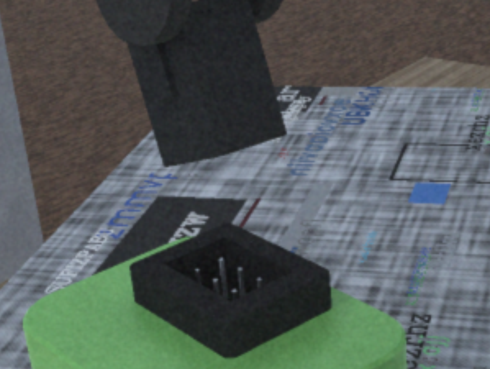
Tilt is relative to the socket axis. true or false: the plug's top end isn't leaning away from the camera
false
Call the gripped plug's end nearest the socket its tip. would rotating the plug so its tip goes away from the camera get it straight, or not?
yes
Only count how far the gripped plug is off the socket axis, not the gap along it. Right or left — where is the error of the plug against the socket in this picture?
Right
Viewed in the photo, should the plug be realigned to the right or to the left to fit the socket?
Left
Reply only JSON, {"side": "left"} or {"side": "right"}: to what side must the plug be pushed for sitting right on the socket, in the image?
{"side": "left"}
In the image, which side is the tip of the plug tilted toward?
Right
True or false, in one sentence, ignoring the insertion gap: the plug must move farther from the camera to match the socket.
True, it must move farther from the camera.
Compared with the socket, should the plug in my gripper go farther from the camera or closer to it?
It should go farther from the camera.
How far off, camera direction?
3 mm too close to the camera.
